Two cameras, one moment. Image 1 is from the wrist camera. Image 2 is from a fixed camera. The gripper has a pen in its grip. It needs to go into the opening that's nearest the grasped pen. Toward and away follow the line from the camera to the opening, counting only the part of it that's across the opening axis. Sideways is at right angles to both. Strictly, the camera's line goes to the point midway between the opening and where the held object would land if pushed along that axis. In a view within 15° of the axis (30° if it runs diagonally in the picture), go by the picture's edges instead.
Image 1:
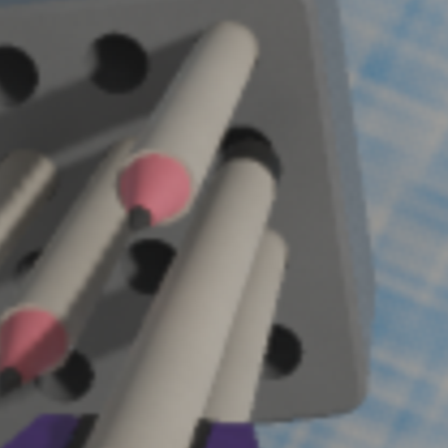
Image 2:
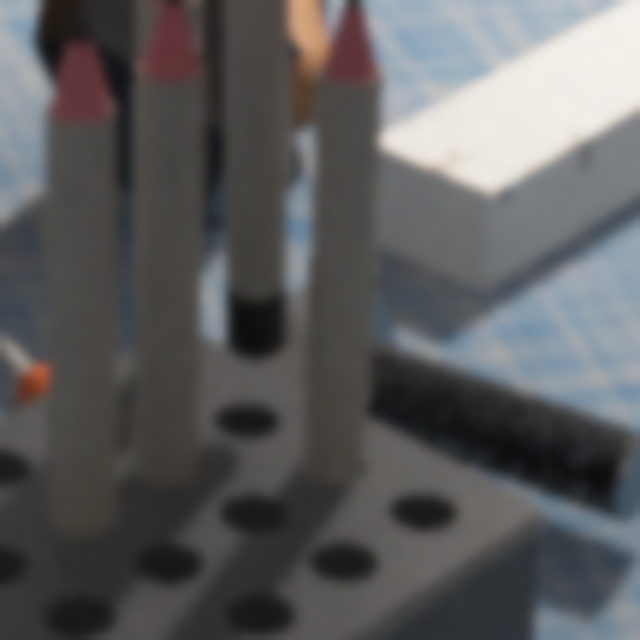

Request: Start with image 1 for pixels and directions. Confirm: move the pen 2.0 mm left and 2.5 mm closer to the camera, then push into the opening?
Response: Not yet. That move goes the wrong way. Shift the pen 2.0 mm left and 2.5 mm farther from the camera. Then push it straight in.
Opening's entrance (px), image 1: [242, 154]
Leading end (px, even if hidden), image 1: [251, 166]
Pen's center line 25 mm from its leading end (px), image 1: [229, 221]
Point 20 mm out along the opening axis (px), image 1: [226, 197]
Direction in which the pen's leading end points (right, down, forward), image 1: [-0.02, -0.22, 0.98]
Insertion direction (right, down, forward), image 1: [-0.03, -0.23, 0.97]
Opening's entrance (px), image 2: [247, 420]
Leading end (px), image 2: [255, 347]
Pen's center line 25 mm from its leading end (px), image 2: [256, 199]
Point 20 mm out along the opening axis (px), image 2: [250, 305]
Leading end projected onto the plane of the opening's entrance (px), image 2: [253, 410]
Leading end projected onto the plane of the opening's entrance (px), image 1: [259, 145]
